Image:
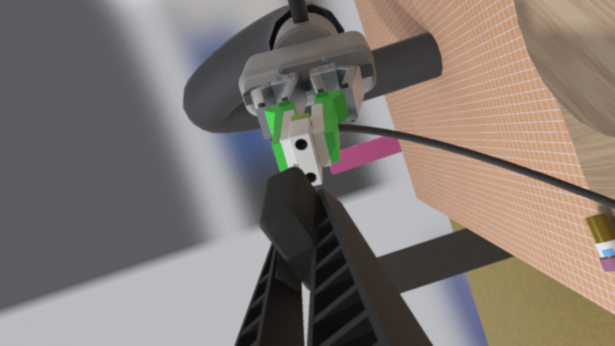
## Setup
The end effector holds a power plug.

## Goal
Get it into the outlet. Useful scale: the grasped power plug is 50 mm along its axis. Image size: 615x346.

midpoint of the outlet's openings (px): (306, 161)
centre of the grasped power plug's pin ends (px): (305, 183)
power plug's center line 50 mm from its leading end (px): (304, 255)
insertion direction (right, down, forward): [0.00, -0.49, 0.87]
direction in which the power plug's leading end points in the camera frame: [0.00, -0.49, 0.87]
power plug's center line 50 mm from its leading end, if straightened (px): (304, 256)
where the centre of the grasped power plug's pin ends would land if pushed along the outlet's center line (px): (305, 160)
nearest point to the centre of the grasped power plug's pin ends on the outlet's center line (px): (305, 183)
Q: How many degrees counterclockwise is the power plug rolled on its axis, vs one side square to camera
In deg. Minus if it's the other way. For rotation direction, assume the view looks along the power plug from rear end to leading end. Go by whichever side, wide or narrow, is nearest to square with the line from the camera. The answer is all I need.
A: 30.3
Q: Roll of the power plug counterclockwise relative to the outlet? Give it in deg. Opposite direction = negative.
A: 16.0
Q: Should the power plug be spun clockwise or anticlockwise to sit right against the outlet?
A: clockwise
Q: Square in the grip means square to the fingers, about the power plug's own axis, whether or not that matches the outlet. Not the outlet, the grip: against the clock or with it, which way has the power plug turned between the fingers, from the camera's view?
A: with
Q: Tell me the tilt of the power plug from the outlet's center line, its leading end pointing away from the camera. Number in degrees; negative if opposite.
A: 0.3
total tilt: 0.4°
